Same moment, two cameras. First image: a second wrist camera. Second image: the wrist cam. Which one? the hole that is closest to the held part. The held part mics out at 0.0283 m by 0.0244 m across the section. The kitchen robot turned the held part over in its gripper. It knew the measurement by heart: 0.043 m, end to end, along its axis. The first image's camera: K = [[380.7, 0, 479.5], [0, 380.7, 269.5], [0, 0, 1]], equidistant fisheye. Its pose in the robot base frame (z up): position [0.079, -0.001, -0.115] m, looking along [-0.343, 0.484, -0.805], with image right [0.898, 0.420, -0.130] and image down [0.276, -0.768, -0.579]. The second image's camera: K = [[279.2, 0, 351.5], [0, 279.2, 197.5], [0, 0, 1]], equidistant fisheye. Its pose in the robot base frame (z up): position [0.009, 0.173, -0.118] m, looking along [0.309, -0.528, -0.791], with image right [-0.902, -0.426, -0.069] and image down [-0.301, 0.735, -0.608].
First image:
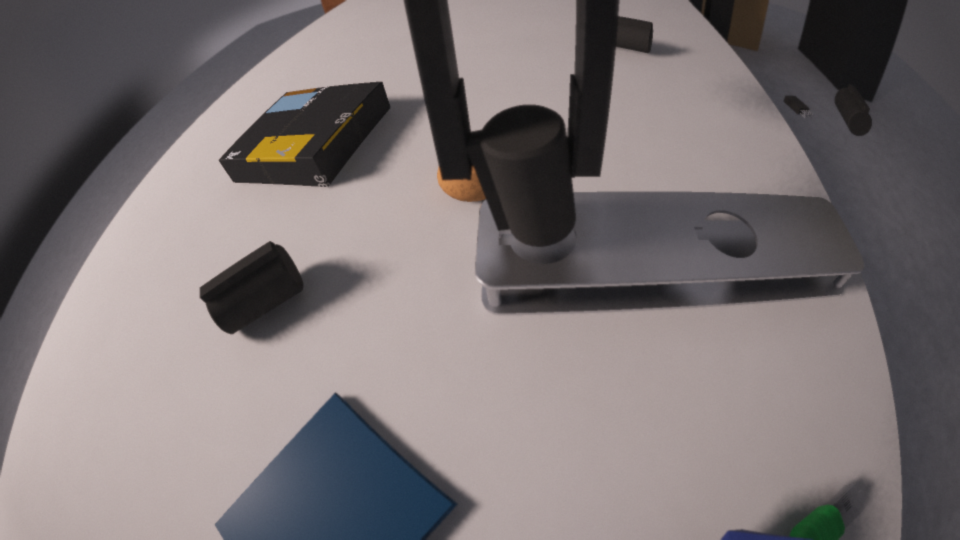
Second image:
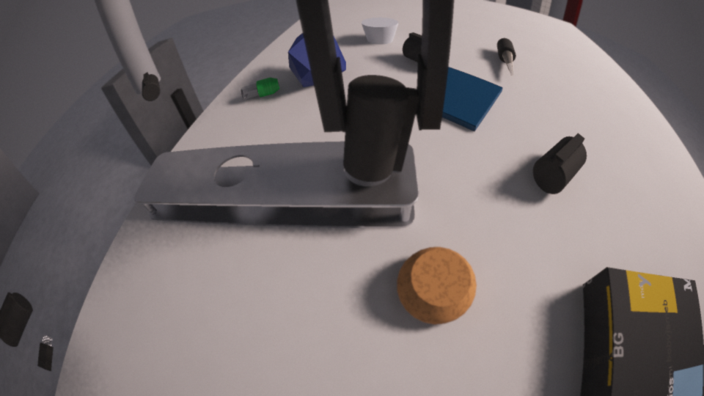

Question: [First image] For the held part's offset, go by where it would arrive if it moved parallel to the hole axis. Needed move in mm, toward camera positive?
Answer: 3 mm
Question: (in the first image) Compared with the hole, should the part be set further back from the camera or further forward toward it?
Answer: Further forward
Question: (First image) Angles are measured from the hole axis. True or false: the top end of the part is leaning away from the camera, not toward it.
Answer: False
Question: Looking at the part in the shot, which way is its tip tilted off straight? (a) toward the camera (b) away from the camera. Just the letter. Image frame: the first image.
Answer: b
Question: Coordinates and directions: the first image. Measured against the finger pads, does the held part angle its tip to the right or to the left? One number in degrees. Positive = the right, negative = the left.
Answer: 9
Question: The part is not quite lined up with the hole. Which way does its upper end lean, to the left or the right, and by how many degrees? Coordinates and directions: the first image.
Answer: To the left, 7°
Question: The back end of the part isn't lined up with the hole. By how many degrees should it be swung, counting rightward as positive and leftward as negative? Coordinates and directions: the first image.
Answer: +7°
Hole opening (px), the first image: (543, 236)
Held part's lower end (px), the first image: (542, 220)
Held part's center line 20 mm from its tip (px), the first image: (534, 182)
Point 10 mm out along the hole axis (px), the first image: (543, 217)
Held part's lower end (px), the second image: (368, 165)
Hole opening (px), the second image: (368, 167)
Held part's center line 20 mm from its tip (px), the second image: (372, 132)
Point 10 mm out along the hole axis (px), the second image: (367, 153)
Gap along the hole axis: 5 mm
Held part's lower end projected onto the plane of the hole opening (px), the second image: (368, 172)
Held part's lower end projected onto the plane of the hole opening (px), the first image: (542, 229)
